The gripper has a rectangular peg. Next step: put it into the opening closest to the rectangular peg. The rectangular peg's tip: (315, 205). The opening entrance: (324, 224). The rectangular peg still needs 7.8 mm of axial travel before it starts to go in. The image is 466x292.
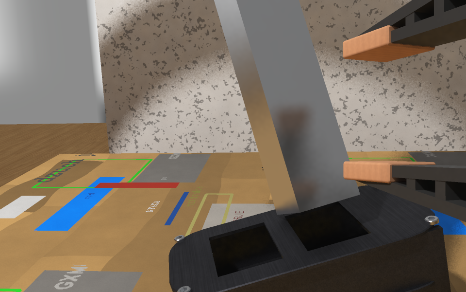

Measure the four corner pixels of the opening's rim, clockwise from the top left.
(284, 216), (338, 201), (371, 233), (307, 251)
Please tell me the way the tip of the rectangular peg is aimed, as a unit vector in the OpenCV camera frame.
[0.28, 0.95, -0.11]
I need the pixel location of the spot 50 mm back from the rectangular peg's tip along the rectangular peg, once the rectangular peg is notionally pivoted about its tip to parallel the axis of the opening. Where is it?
(291, 87)
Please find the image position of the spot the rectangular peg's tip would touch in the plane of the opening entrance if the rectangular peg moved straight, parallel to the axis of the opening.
(318, 222)
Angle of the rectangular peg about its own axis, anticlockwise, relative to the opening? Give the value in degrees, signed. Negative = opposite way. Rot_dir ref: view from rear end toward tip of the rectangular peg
6
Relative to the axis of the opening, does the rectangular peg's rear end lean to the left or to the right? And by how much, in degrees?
left, 6°
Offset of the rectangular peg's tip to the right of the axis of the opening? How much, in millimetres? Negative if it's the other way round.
-2.0
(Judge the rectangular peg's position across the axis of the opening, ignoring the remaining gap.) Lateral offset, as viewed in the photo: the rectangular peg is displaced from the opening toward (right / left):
Left
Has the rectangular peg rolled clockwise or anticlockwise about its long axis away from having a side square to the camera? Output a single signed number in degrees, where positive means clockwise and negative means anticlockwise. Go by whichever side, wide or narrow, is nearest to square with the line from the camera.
-18
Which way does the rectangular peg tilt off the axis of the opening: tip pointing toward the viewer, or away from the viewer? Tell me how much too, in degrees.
toward, 21°
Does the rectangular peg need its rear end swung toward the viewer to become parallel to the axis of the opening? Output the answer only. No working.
yes
